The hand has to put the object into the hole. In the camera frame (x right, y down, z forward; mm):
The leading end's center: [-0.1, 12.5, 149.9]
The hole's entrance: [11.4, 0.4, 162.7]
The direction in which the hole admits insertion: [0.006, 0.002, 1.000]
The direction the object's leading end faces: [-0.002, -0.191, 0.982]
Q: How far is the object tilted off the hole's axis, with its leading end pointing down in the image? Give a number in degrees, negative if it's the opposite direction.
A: -11

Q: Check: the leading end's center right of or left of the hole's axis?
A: Left

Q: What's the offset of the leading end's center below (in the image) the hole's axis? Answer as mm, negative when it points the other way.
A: 12

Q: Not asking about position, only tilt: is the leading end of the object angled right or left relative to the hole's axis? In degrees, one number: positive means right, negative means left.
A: 0
